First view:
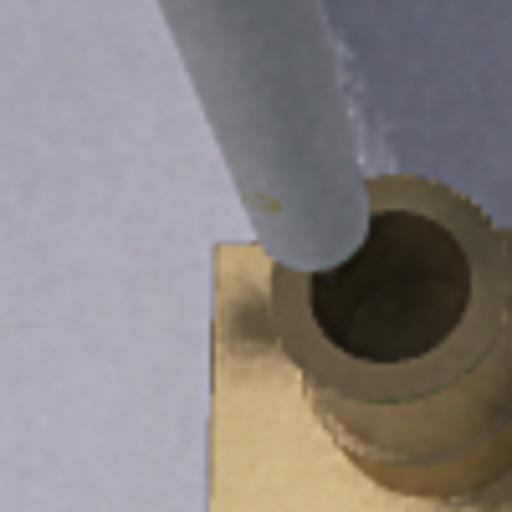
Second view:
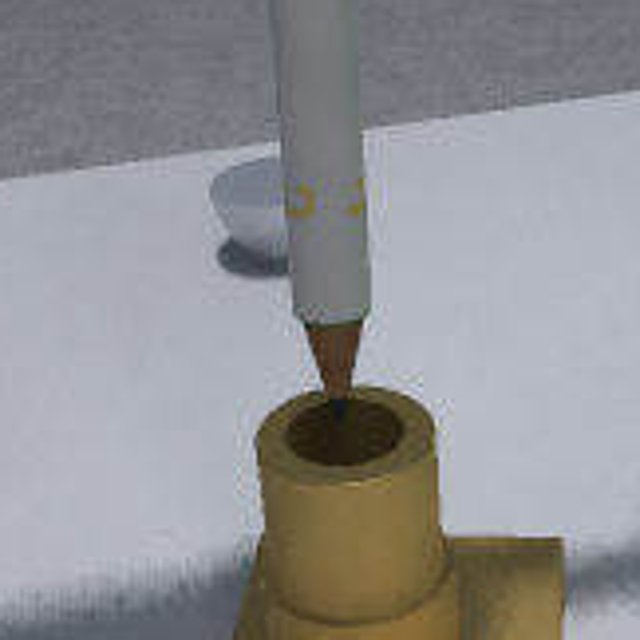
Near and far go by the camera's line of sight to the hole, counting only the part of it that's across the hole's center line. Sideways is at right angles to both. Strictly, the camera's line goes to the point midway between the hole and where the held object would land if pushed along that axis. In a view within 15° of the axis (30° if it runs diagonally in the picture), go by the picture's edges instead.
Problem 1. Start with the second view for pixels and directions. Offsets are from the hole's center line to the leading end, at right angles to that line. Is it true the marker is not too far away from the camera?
Yes
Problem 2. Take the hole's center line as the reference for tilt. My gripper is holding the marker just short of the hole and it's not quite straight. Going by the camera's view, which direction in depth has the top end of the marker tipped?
Away from the camera
